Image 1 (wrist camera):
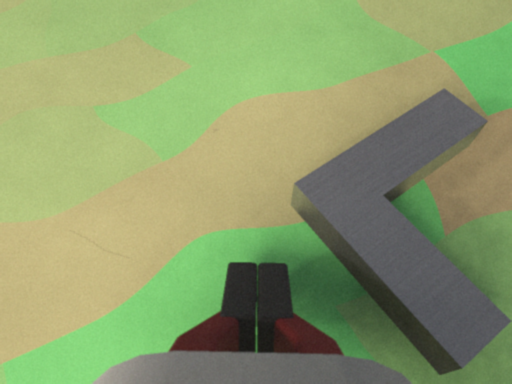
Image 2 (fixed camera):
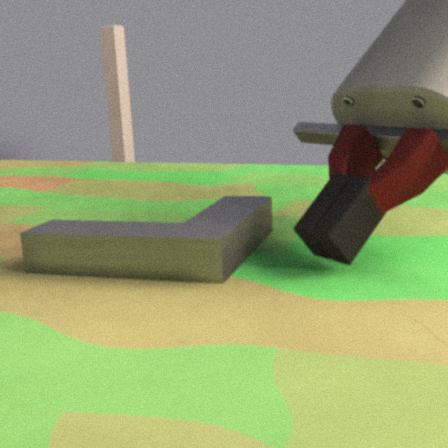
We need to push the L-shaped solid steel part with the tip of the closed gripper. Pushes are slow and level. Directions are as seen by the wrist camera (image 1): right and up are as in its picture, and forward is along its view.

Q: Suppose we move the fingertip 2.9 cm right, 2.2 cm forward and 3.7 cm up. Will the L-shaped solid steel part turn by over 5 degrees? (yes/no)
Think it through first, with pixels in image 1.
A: The push goes from (257, 284) to (331, 178).
In image 1, it goes mostly up.
The center of mass is at (396, 204).
The push's line passes left of the center of mass.
Pushing up, left of the center of mass, turns it clockwise.
Answer: yes

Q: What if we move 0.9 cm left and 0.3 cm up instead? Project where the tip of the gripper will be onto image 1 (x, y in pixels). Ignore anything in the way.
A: (229, 276)
